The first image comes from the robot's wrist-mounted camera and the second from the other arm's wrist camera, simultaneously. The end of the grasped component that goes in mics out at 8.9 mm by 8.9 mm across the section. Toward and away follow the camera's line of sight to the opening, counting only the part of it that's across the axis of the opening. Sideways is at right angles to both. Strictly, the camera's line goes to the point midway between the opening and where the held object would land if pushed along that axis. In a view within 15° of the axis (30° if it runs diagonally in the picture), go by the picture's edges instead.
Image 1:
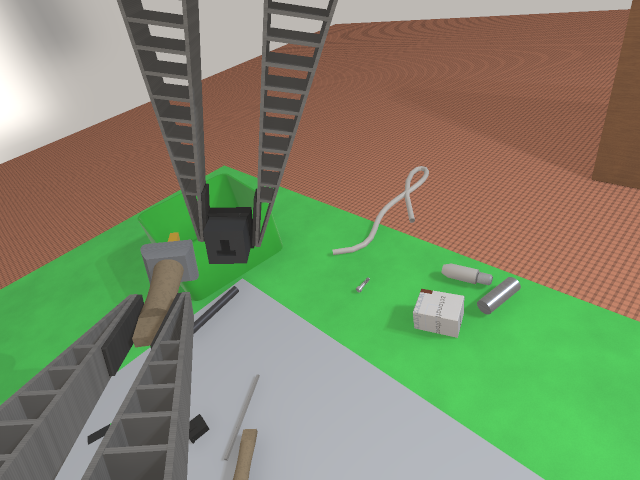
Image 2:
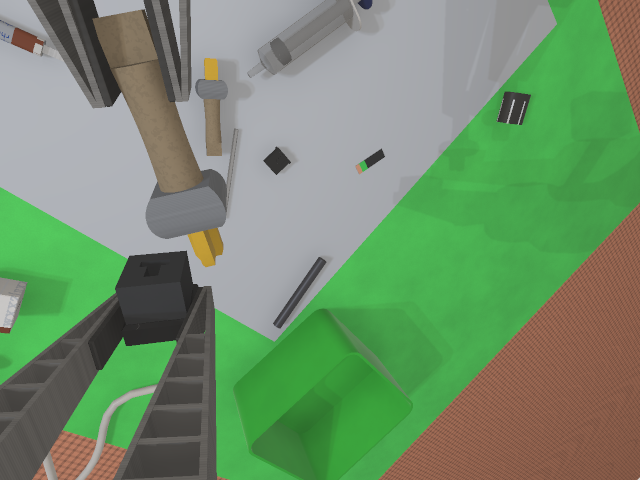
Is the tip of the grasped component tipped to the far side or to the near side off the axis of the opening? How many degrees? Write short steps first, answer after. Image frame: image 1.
Tip at [176, 239]
50 mm back along its center line: [160, 305]
If it were straight, that would be at [138, 310]
The difference has a component of 10.1 px to the near side
At about 1.94 px/mm, that's 10.1 / 1.94 = 5.2 mm
Its rear end leans asin(5.2 / 50) = 6° that way, so its tip points to the far side
=> 6° to the far side

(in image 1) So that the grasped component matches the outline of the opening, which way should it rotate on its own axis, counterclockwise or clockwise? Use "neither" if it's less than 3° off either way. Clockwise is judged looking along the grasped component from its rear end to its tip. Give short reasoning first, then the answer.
Across its tip, its midline runs from [168, 239] to [184, 238]
Matched to the opening, that would run from [168, 239] to [184, 238]
So it's rolled about 0°
=> neither

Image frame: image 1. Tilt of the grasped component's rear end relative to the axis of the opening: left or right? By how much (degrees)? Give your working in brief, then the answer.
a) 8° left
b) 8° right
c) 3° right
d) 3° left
Tip at [176, 239]
50 mm back along its center line: [160, 305]
If it were straight, that would be at [138, 310]
The difference has a component of 18.5 px right
At about 2.82 px/mm, that's 18.5 / 2.82 = 6.6 mm
Its rear end leans asin(6.6 / 50) = 8° that way, so its tip points left
=> b

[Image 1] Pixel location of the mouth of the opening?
[225, 248]

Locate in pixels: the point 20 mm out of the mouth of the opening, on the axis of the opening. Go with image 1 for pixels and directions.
[217, 271]

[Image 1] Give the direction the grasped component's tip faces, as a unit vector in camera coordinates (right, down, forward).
[-0.18, -0.50, 0.85]

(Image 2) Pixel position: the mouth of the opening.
[153, 268]

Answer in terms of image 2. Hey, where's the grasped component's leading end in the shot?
[210, 259]

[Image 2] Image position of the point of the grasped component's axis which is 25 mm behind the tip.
[184, 189]

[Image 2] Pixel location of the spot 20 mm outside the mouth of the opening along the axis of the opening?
[140, 215]

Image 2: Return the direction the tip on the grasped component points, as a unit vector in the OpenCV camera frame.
[0.16, 0.83, 0.54]

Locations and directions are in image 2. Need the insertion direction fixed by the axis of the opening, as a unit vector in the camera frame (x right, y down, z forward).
[0.00, 0.87, 0.49]

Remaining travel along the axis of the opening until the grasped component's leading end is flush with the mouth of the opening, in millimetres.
7.6 mm

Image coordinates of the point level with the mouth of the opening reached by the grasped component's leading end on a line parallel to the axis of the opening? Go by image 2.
[214, 279]

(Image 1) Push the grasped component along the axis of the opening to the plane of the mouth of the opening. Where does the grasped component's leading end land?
[180, 230]
